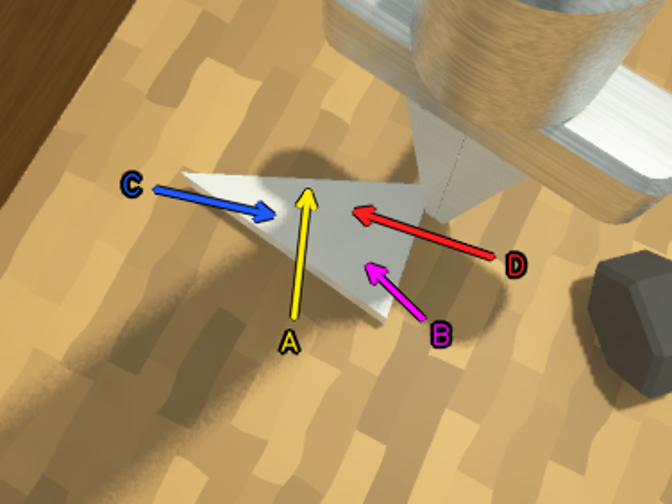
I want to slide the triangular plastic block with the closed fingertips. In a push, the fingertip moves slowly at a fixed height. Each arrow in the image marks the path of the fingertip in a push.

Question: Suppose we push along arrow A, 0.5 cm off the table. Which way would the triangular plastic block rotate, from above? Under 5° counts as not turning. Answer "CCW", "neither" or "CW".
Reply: CW
